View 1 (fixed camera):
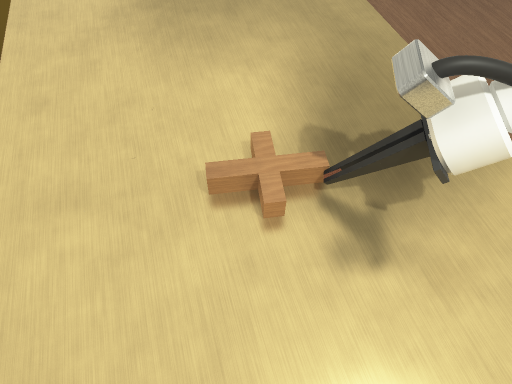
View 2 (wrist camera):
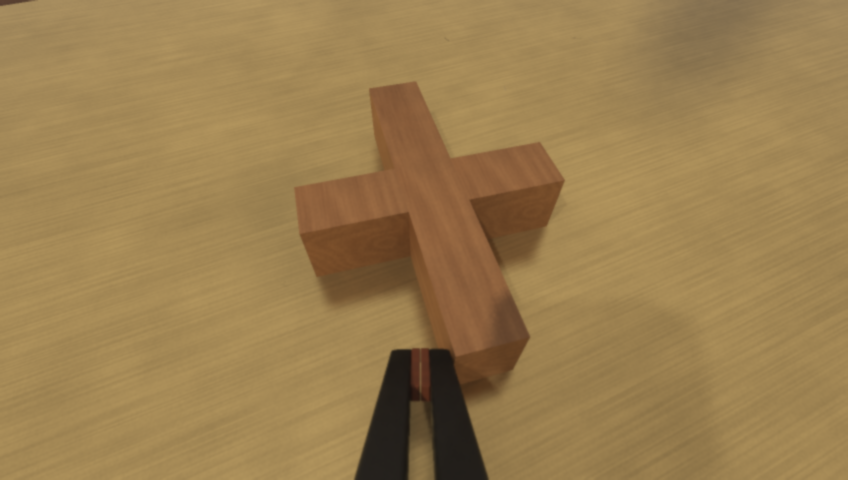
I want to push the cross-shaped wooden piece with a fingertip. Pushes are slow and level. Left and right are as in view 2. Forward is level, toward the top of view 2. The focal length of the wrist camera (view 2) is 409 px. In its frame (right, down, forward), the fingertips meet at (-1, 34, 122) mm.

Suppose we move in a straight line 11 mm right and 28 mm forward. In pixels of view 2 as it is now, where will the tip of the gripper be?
(454, 275)

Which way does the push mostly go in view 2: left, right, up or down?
up

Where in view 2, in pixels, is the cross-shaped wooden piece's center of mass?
(430, 208)

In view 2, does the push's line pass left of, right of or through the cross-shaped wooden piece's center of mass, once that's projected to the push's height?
Right of it

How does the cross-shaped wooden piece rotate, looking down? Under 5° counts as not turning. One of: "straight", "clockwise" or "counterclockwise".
counterclockwise

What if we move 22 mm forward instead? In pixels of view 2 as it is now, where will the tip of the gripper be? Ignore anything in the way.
(420, 290)
